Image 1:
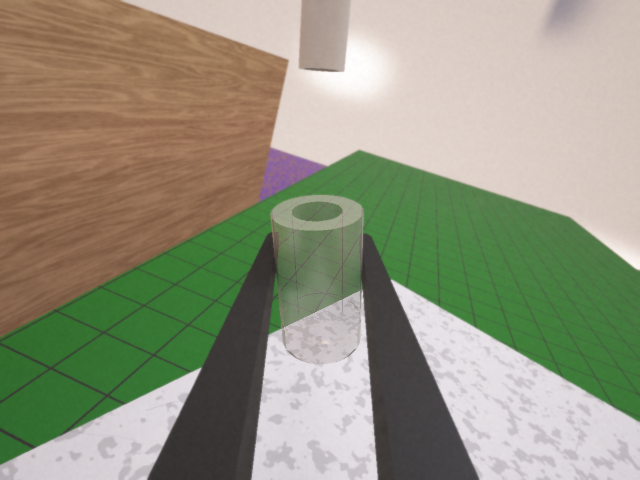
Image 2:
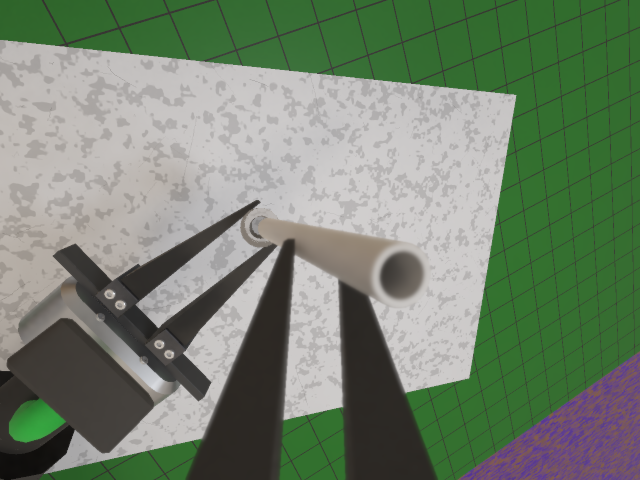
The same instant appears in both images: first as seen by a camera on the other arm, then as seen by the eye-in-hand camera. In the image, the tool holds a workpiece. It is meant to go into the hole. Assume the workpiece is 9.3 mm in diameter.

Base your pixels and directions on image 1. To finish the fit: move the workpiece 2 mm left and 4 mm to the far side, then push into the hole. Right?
No. That move goes the wrong way. Swing the workpiece's rear end 6° left and 7° to the near side, pivoting on its leading end. Shift the workpiece 2 mm left and 4 mm to the near side. Then push it straight in.

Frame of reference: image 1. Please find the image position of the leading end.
(321, 70)

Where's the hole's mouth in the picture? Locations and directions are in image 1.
(317, 210)

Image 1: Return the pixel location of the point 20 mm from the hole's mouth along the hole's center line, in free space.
(313, 117)

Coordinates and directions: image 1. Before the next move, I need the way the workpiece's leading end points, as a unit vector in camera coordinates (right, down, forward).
[-0.07, 0.94, 0.34]

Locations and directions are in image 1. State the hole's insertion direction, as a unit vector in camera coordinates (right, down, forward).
[0.03, 0.89, 0.45]

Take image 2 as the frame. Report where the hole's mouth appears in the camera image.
(260, 227)

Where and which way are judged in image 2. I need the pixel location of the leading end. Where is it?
(268, 228)

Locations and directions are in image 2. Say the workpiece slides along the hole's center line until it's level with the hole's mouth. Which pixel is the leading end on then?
(268, 225)

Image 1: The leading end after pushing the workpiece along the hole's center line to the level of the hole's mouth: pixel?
(325, 204)

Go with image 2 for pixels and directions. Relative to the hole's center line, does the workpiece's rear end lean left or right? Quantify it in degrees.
9° right

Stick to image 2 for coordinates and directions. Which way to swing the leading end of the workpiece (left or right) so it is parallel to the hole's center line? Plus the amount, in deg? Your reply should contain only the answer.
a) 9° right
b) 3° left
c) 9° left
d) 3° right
a
